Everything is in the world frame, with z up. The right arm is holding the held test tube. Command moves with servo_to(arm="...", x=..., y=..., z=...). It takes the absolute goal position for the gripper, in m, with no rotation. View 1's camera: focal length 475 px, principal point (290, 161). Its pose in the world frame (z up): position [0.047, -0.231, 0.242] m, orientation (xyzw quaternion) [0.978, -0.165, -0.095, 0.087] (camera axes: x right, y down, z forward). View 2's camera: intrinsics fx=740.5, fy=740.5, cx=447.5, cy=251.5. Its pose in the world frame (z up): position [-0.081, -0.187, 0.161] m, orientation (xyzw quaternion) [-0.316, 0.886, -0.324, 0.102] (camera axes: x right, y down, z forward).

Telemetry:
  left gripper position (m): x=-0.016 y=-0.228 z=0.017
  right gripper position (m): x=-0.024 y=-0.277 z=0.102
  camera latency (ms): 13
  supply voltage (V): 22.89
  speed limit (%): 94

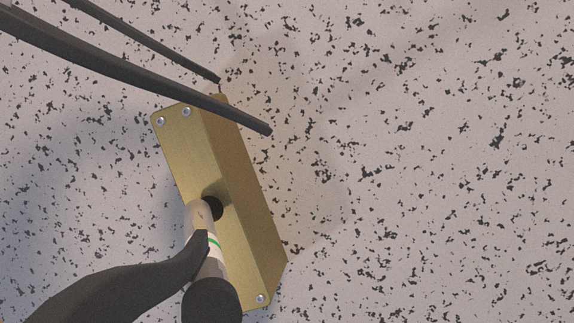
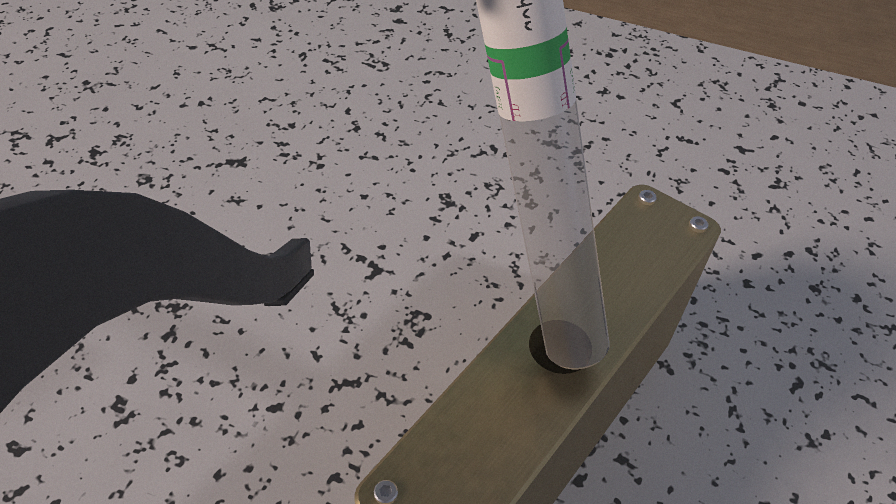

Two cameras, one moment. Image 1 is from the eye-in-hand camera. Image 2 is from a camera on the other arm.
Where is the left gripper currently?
x=-0.016 y=-0.228 z=0.017
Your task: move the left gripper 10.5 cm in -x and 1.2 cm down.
servo_to(arm="left", x=-0.121, y=-0.228, z=0.005)
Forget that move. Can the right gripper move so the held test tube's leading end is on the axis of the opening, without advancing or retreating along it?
servo_to(arm="right", x=-0.019, y=-0.279, z=0.102)
